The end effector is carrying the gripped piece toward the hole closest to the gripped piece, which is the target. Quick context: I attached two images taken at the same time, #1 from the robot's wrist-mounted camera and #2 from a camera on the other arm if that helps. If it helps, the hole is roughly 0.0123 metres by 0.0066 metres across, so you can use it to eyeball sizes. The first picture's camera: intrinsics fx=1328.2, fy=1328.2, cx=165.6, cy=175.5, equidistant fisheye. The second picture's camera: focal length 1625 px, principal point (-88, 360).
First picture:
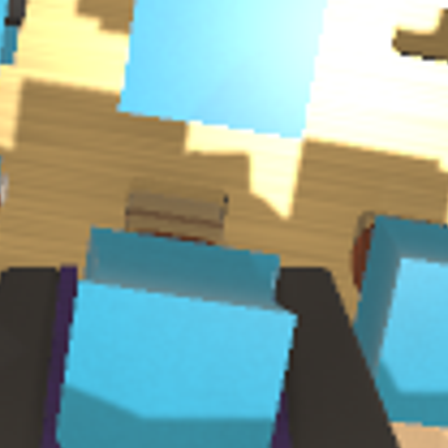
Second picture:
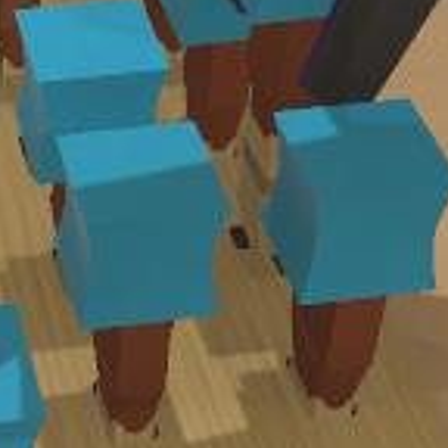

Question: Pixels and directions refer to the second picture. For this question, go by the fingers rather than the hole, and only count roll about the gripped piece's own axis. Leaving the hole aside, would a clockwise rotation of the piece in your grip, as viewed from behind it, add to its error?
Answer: Yes
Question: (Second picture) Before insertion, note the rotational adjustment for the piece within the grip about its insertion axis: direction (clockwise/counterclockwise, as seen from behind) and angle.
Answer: Counterclockwise, 9°
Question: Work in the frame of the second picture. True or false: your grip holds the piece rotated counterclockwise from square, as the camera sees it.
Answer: False
